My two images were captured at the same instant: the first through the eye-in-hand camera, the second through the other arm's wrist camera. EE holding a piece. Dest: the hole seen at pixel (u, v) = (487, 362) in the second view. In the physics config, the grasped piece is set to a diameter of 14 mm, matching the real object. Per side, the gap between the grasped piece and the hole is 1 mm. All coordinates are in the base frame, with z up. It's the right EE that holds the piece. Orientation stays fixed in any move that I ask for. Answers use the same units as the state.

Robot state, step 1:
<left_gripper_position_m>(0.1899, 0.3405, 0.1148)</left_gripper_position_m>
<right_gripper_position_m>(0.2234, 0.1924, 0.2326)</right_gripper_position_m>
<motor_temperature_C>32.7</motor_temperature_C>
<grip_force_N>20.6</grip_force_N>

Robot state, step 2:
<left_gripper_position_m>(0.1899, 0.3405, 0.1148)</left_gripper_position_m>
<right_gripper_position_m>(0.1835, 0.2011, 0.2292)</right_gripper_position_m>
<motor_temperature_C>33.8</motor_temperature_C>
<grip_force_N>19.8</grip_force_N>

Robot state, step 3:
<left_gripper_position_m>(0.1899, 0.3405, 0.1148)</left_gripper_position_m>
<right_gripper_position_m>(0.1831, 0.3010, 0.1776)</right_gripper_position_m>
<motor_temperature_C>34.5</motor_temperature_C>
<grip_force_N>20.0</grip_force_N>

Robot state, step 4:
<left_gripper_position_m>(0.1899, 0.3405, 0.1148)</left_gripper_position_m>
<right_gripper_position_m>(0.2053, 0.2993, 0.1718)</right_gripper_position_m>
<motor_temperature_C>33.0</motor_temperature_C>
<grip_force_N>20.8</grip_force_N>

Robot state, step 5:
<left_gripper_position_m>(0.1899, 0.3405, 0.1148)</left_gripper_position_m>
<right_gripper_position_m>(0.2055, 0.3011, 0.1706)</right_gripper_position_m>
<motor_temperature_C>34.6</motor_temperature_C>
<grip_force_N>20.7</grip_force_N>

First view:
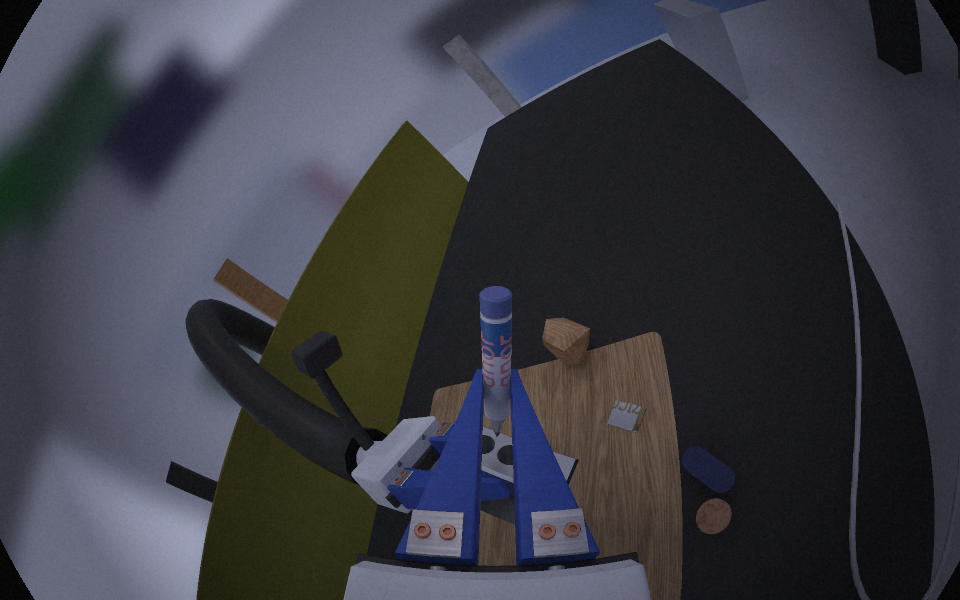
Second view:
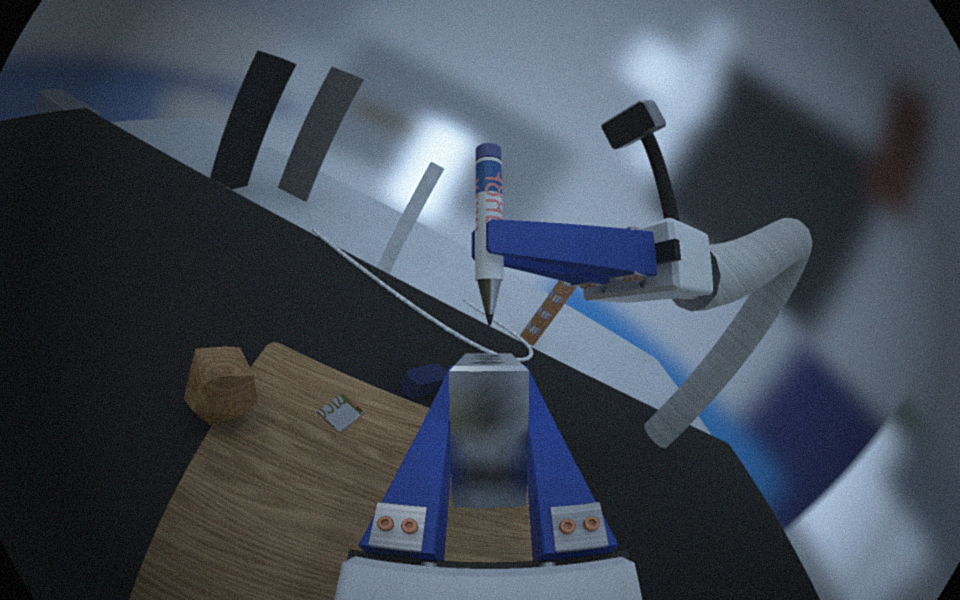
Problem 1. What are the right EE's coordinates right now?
(0.2055, 0.3011, 0.1706)
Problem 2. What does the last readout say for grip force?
20.7 N
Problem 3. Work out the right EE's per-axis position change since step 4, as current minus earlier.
(0.0002, 0.0018, -0.0012)
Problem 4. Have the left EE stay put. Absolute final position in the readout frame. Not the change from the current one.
(0.1899, 0.3405, 0.1148)
